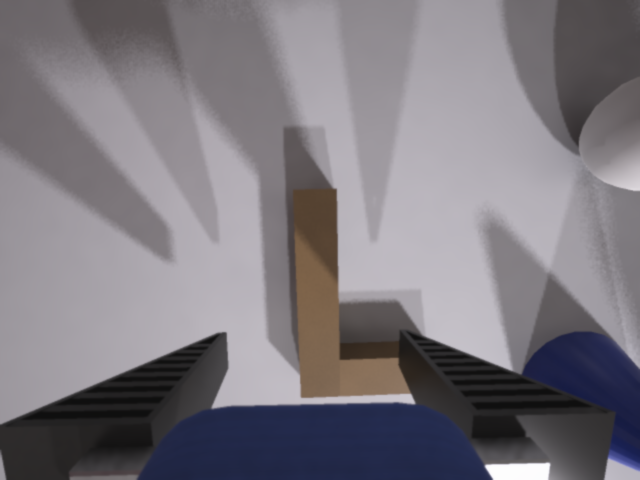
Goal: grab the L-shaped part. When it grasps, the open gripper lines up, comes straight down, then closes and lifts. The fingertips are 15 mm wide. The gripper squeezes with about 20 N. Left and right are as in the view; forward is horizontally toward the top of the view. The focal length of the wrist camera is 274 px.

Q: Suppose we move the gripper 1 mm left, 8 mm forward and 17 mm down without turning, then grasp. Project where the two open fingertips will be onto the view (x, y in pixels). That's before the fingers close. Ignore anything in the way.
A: (237, 313) and (386, 311)

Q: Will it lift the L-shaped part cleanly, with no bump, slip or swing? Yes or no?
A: Yes

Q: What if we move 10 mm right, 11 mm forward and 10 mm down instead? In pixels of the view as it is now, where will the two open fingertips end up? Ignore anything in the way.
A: (257, 313) and (415, 311)

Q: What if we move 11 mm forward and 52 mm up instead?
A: (142, 441) and (481, 433)

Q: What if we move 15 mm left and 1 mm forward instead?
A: (187, 349) and (359, 346)

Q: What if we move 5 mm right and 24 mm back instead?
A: (243, 405) and (408, 402)

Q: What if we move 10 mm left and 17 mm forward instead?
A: (199, 309) and (375, 307)
